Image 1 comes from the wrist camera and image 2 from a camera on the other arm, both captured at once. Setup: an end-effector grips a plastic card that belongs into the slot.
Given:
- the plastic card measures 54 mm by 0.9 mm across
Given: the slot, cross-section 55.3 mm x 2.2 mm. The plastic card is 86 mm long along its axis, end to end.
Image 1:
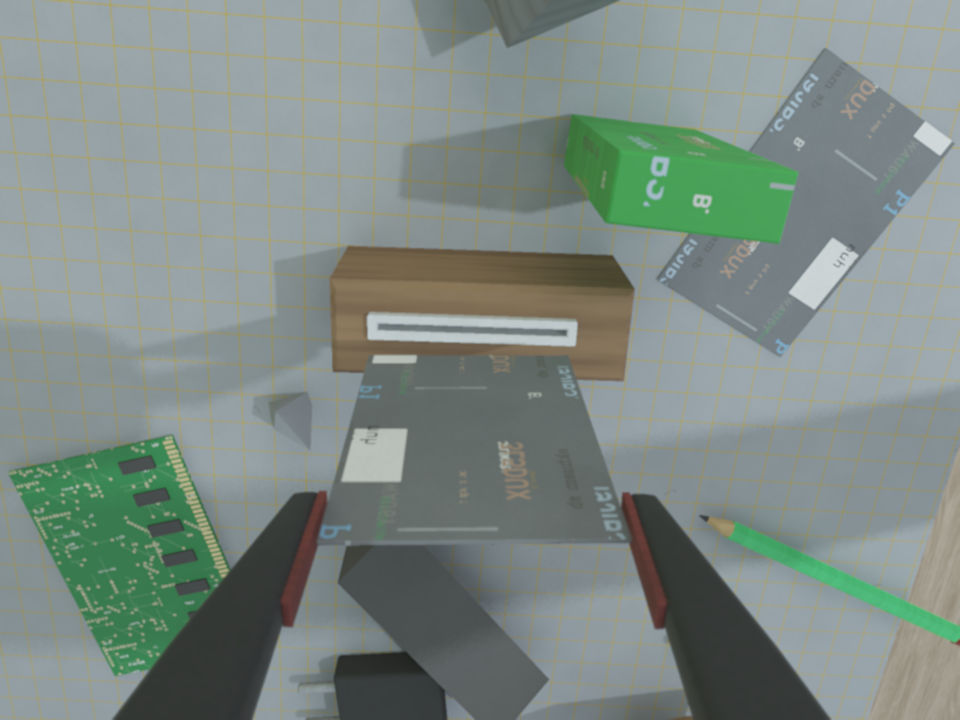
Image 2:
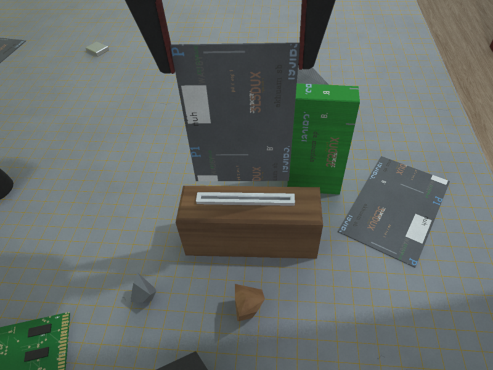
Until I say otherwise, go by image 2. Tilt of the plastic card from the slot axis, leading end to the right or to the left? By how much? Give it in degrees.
1 degree left

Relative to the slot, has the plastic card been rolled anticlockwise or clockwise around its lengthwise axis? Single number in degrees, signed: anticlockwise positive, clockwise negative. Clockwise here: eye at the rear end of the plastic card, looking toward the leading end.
2

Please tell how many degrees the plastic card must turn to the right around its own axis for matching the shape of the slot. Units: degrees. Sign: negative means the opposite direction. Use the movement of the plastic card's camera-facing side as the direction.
-2

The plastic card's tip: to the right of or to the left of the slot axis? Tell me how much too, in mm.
1 mm left

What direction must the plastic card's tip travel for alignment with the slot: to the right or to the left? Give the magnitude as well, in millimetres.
1 mm right

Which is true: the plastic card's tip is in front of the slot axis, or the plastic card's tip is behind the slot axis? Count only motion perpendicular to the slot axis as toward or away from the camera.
In front

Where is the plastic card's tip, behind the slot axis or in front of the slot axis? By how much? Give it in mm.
1 mm in front

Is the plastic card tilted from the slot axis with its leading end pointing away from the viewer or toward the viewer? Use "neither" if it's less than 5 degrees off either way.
neither
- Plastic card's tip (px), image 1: (468, 356)
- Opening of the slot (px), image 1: (472, 330)
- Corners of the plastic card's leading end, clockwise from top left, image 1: (373, 355), (563, 354), (562, 358), (374, 358)
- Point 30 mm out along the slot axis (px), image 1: (472, 370)
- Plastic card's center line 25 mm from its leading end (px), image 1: (470, 395)
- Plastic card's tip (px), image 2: (242, 180)
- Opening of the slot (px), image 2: (245, 197)
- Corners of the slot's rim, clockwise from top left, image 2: (201, 195), (289, 196), (290, 199), (200, 198)
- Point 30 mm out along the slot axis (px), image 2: (242, 163)
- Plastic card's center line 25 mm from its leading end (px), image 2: (240, 149)
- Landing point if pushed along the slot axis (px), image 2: (243, 199)
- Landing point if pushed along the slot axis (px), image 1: (468, 334)
